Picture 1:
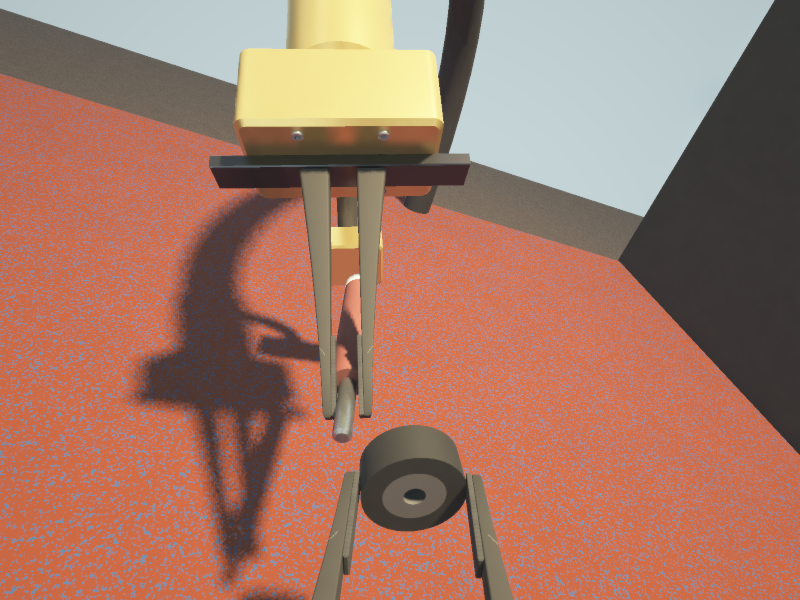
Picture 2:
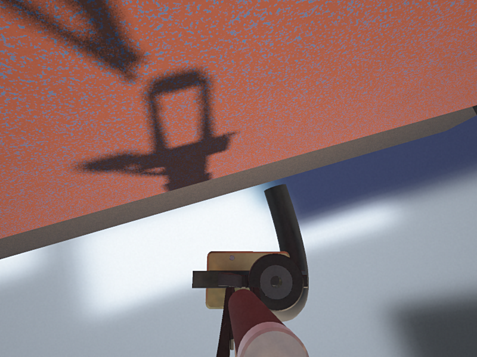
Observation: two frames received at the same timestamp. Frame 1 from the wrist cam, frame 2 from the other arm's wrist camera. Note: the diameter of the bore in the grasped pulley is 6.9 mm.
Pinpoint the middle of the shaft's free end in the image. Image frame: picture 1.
(341,438)
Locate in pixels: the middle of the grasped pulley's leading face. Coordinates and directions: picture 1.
(409,460)
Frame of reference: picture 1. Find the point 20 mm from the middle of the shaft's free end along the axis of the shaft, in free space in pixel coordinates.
(336,489)
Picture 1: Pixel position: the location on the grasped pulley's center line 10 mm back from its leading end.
(412,485)
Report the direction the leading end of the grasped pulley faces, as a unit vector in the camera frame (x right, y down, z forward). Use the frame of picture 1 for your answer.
[-0.10, -0.48, 0.87]
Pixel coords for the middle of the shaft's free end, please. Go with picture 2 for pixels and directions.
(239,297)
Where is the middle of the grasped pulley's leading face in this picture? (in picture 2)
(276,282)
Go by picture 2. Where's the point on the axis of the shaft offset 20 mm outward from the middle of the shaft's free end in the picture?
(237,292)
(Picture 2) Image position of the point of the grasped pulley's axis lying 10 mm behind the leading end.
(274,280)
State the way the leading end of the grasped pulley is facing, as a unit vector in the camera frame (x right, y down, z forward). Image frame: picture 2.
[-0.02, -0.26, -0.97]
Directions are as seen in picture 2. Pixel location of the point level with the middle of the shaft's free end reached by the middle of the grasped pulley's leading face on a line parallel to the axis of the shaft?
(277,282)
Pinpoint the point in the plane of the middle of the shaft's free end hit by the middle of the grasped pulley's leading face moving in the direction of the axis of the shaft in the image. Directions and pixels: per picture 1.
(408,454)
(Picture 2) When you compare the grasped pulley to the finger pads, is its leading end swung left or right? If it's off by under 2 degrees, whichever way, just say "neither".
Left
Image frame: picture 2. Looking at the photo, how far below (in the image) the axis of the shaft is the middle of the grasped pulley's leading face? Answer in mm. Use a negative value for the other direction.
-7.7
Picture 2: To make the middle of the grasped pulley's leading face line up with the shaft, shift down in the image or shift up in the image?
Down
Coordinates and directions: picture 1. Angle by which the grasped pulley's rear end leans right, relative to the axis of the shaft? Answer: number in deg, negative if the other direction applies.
5
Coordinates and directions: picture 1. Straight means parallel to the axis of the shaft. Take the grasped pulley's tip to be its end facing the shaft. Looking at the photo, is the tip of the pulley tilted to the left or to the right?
To the left.
